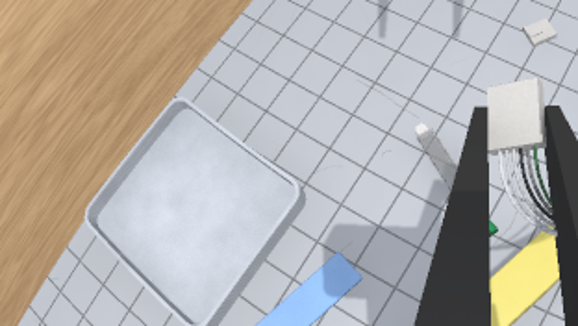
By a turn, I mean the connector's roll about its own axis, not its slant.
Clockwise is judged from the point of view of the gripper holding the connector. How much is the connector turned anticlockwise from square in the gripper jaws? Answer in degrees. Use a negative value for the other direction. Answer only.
+25
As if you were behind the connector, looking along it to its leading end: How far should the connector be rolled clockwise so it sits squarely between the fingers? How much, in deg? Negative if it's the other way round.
+25
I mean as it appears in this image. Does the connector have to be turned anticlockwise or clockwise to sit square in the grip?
clockwise
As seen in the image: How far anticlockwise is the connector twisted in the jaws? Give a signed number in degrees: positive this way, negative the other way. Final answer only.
+25
